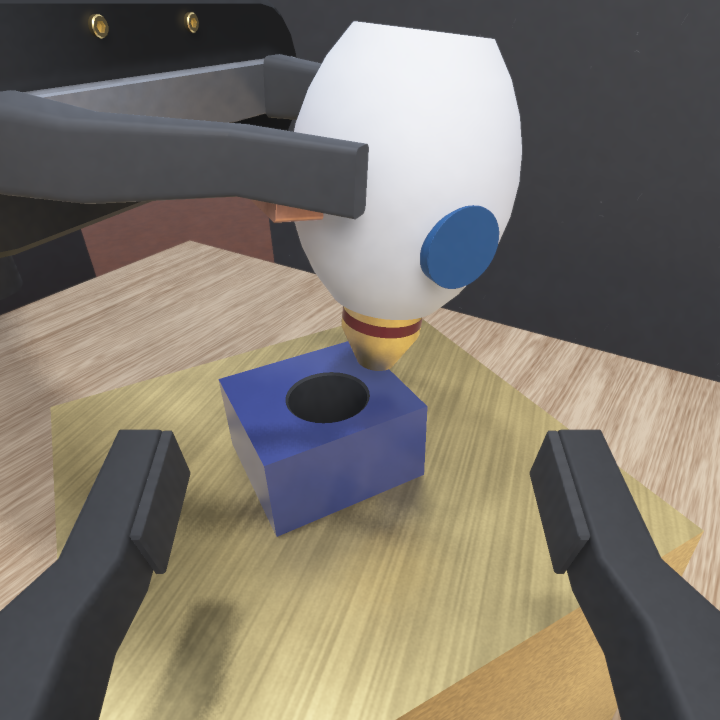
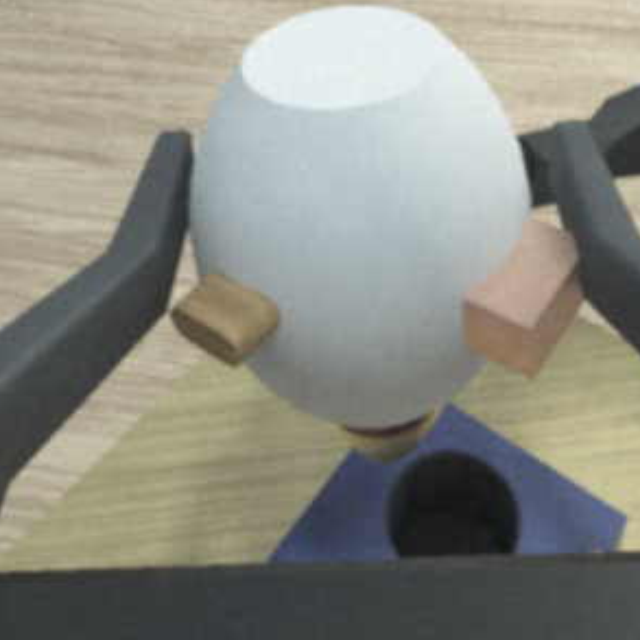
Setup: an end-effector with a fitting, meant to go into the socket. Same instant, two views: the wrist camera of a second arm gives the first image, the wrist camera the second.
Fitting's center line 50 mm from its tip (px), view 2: [364, 240]
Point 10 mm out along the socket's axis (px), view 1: [325, 369]
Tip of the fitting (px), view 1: [375, 360]
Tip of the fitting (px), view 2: [387, 436]
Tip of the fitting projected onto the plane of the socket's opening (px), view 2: [388, 461]

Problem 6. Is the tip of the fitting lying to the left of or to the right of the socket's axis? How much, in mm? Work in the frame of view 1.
Right, 15.4 mm

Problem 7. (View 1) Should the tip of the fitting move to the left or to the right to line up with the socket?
Left

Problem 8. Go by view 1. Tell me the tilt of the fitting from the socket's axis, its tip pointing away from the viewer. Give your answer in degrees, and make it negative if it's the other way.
-0.3

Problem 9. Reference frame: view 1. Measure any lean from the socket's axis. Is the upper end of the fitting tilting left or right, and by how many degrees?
Right, 7.9 degrees

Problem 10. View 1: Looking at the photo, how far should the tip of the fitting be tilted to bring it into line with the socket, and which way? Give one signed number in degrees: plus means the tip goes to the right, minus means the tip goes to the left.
7.9°
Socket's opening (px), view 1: [327, 396]
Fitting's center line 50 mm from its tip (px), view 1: [399, 200]
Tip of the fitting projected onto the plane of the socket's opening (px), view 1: [376, 383]
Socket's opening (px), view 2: [452, 516]

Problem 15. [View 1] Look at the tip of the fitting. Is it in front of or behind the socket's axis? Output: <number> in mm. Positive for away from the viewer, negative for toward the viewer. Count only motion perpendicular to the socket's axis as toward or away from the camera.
5.5
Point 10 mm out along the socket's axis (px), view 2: [454, 488]
